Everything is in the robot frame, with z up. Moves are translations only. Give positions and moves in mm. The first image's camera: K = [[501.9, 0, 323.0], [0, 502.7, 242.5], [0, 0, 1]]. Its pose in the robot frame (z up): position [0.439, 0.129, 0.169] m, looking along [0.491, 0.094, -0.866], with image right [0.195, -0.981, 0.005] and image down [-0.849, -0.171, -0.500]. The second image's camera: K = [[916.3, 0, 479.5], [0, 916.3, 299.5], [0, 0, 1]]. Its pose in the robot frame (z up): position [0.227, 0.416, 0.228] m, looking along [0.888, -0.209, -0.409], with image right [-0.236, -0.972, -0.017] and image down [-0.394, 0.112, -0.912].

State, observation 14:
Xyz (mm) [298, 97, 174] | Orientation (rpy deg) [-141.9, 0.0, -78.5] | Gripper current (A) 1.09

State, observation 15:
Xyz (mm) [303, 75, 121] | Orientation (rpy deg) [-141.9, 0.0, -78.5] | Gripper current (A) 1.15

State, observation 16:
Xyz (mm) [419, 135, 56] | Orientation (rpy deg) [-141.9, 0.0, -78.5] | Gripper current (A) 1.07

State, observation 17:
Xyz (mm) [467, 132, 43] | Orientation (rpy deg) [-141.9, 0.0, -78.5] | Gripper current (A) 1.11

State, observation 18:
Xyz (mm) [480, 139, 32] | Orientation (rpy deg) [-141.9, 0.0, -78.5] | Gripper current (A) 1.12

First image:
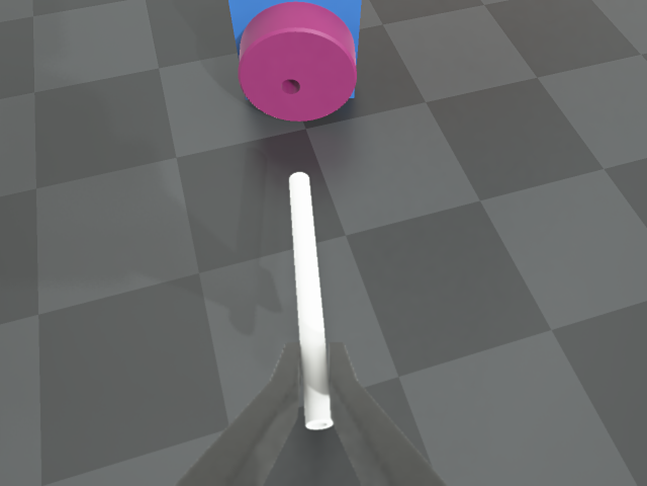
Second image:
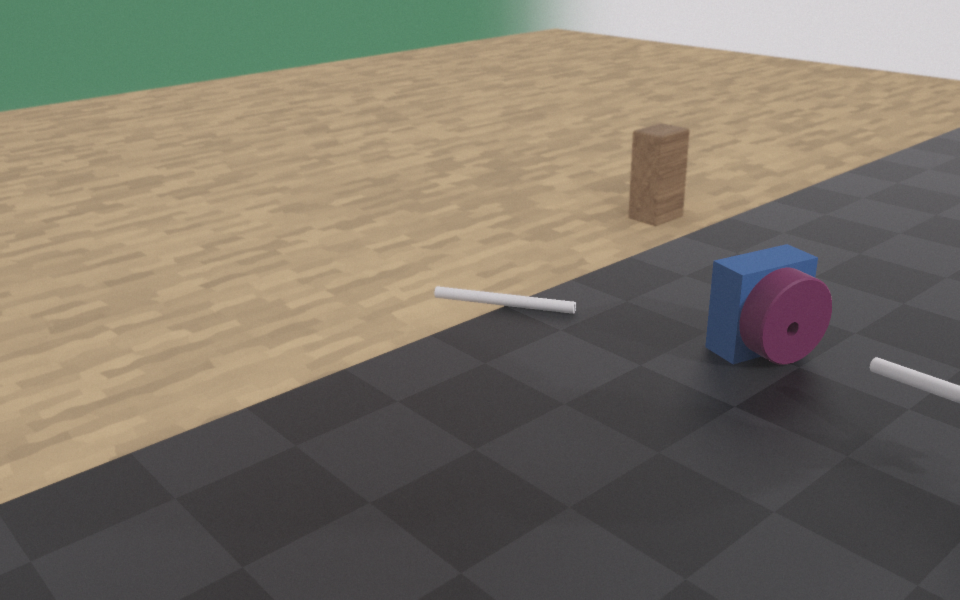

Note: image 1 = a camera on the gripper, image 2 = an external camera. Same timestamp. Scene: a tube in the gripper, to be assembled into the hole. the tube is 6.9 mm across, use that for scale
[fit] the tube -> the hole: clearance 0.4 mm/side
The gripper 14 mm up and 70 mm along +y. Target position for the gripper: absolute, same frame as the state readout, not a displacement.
[480, 209, 46]
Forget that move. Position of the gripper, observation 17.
[467, 132, 43]
